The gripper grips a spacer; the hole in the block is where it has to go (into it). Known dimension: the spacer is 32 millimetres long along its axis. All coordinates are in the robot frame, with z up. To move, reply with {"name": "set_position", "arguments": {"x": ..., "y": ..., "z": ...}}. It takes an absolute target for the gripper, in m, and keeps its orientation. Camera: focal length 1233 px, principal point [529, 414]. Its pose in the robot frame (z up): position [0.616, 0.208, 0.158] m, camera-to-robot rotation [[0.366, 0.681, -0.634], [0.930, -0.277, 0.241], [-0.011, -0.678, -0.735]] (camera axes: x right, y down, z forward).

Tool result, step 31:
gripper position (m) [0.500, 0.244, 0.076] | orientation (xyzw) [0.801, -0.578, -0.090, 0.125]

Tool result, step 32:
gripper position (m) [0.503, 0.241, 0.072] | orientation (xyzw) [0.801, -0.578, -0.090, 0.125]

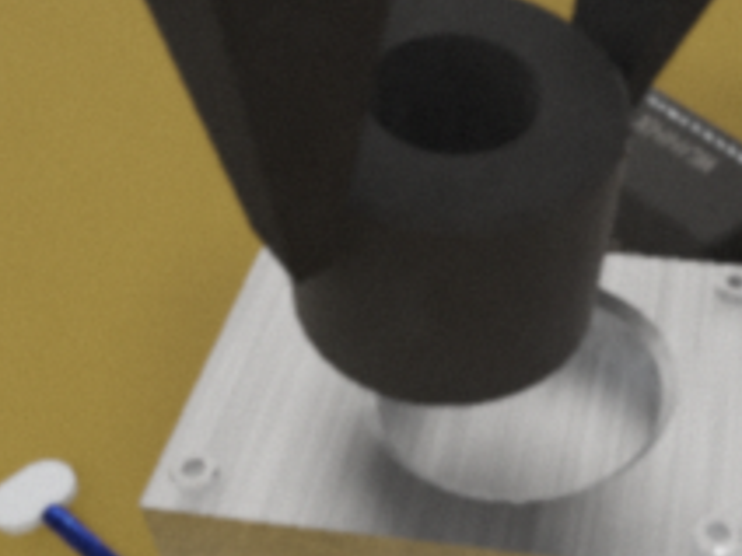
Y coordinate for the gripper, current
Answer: 0.241

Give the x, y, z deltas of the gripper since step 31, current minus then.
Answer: [0.003, -0.003, -0.004]

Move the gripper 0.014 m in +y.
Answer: {"name": "set_position", "arguments": {"x": 0.503, "y": 0.255, "z": 0.072}}
